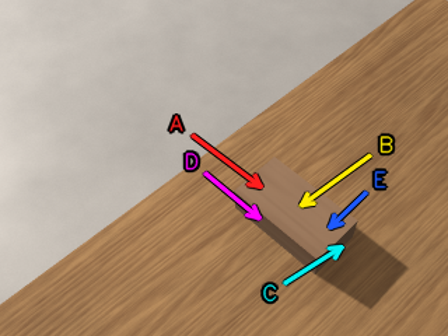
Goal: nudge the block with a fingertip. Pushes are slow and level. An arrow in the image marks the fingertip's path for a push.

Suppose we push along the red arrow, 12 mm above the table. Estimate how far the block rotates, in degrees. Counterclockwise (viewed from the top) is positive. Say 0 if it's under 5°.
0
